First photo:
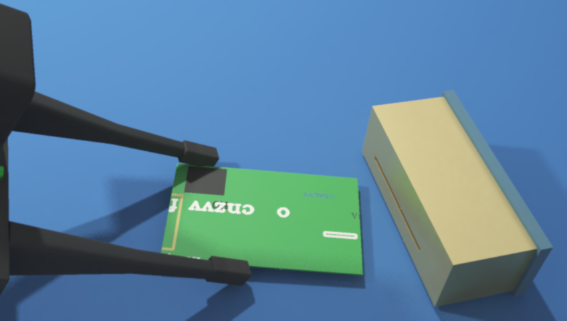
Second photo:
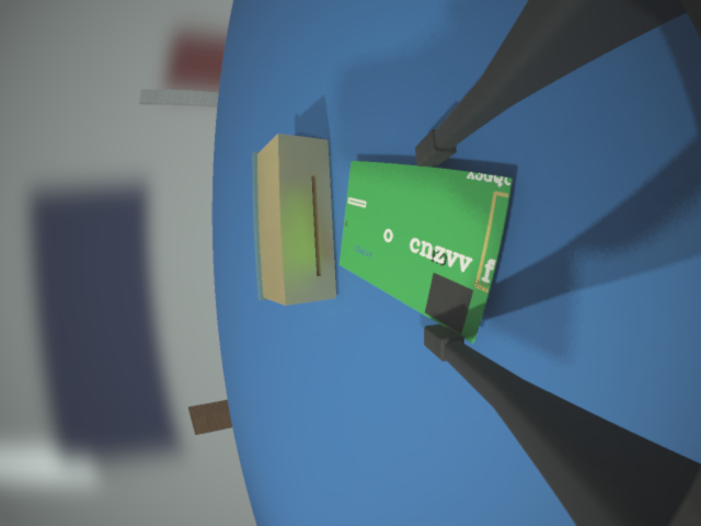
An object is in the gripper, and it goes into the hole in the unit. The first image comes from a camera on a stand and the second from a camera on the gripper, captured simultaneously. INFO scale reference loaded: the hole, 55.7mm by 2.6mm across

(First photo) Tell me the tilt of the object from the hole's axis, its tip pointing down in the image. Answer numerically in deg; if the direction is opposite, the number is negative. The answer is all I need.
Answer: +14
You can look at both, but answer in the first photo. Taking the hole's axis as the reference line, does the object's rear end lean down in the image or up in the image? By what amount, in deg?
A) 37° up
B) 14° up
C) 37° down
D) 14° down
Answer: B
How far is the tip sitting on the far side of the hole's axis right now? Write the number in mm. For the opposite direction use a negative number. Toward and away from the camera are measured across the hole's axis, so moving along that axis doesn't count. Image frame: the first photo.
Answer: +4.2
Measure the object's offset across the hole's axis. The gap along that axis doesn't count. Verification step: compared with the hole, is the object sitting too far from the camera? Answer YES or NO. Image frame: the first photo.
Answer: YES
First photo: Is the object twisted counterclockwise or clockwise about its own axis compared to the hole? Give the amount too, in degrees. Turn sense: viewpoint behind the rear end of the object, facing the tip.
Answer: 0°
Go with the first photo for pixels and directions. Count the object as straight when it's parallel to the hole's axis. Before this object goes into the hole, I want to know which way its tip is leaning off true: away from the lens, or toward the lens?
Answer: Toward the lens
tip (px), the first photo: (360, 224)
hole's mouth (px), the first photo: (395, 200)
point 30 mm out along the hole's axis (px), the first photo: (333, 211)
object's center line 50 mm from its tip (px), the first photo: (249, 215)
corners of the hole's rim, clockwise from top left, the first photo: (375, 154), (420, 248), (418, 252), (374, 158)
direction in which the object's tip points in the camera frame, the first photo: [1.00, 0.08, 0.04]
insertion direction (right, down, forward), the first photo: [0.96, -0.14, 0.23]
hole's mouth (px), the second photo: (316, 224)
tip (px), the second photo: (345, 214)
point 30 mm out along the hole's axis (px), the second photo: (346, 218)
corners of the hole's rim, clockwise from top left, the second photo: (311, 174), (315, 174), (321, 276), (316, 276)
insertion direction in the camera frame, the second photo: [-0.54, 0.00, 0.84]
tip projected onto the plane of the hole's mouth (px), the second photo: (328, 217)
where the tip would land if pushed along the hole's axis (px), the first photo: (395, 218)
